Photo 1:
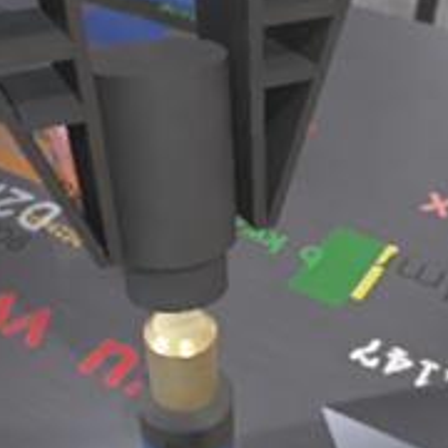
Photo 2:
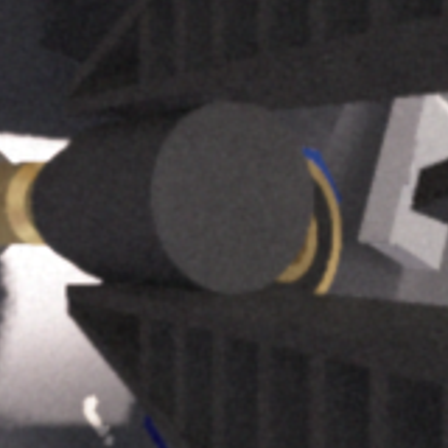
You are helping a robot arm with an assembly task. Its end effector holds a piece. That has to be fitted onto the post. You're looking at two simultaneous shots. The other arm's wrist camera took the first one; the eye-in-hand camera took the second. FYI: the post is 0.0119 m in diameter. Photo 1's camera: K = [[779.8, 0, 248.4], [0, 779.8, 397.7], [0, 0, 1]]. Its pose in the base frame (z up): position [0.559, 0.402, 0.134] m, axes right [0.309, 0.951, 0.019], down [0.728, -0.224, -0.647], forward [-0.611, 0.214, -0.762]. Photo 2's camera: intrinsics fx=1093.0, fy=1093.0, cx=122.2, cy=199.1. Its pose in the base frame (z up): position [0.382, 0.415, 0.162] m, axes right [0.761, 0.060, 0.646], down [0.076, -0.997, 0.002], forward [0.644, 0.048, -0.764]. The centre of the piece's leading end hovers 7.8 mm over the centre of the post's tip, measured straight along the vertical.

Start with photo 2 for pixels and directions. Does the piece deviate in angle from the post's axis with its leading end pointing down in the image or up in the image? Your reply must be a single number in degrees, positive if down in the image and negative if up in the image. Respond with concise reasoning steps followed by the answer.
Leading end at (87,203)
30 mm back along its center line: (213,197)
If it were straight, that would be at (261,205)
The difference has a component of 7.0 px up in the image
At about 9.48 px/mm, that's 7.0 / 9.48 = 0.7 mm
Its tail end leans asin(0.7 / 30) = 1° that way, so its leading end points down in the image
Answer: +1

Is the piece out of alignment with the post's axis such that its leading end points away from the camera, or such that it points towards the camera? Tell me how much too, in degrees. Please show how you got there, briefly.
Leading end at (87,203)
30 mm back along its center line: (213,197)
If it were straight, that would be at (261,205)
The difference has a component of 43.2 px towards the camera
At about 6.6 px/mm, that's 43.2 / 6.6 = 6.5 mm
Its tail end leans asin(6.5 / 30) = 13° that way, so its leading end points away from the camera
Answer: away, 13°
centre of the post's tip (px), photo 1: (180,323)
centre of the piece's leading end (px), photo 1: (177,287)
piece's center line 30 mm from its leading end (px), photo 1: (156,89)
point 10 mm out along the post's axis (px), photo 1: (176,276)
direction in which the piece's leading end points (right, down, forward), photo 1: [0.04, 0.79, 0.61]
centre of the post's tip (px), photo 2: (50,203)
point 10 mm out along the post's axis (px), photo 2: (97,204)
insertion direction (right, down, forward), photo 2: [-0.65, 0.00, 0.76]
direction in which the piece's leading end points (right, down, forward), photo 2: [-0.46, 0.02, 0.89]
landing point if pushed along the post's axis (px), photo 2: (51,203)
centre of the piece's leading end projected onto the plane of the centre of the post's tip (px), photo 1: (180,323)

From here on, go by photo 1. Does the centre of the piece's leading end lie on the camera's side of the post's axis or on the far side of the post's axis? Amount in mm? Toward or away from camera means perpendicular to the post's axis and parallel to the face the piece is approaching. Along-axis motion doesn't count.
camera's side, 0.1 mm

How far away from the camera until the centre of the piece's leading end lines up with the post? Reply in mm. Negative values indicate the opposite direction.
+0.1
